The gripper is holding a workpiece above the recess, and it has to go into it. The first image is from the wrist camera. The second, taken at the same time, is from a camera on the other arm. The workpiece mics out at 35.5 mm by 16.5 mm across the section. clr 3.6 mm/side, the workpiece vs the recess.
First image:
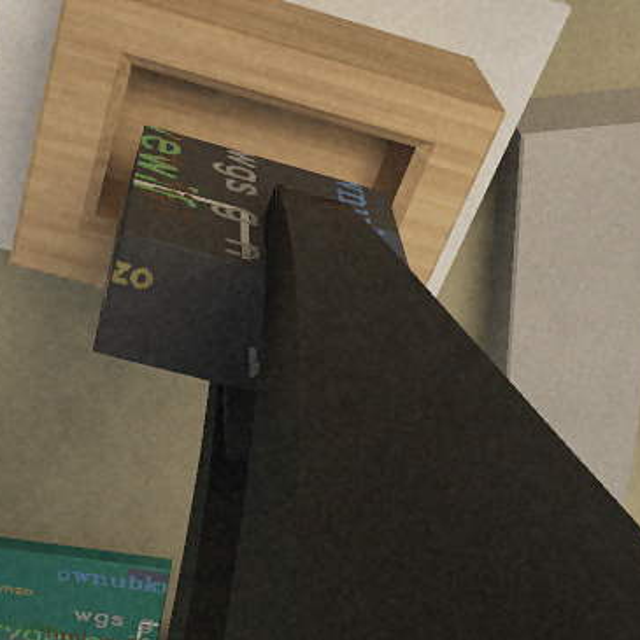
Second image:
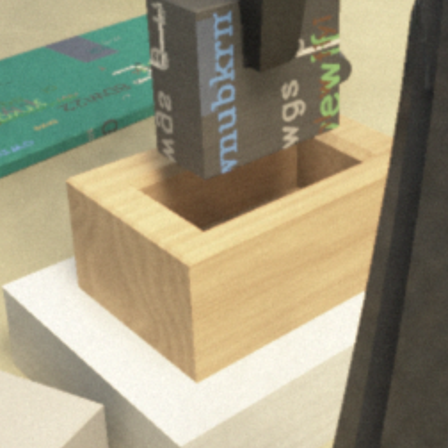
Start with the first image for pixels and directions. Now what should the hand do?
It's lined up and straight, so guide it straight in.
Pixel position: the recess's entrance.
(251, 186)
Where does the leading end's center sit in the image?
(250, 210)
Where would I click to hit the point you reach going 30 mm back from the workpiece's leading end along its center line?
(253, 313)
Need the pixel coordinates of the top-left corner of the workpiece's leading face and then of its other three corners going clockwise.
(144, 123), (387, 191), (346, 290), (117, 228)
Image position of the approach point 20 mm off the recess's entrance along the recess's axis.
(254, 246)
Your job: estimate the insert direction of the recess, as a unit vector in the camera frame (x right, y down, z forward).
[0.03, -0.57, 0.82]
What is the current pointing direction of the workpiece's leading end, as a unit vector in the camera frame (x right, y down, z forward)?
[0.02, -0.57, 0.82]
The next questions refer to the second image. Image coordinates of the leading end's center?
(251, 140)
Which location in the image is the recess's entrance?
(255, 168)
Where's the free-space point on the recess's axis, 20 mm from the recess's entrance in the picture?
(252, 80)
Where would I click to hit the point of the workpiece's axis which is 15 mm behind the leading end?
(248, 74)
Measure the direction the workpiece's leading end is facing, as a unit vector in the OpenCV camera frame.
[-0.02, 0.92, 0.39]
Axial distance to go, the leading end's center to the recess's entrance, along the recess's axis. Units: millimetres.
6.1 mm
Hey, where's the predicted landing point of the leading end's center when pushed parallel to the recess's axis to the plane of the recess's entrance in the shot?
(252, 166)
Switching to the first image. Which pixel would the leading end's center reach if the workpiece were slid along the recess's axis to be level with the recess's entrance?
(249, 193)
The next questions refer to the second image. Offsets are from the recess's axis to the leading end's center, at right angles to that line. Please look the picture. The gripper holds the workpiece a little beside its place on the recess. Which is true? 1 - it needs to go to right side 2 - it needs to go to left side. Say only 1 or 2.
1
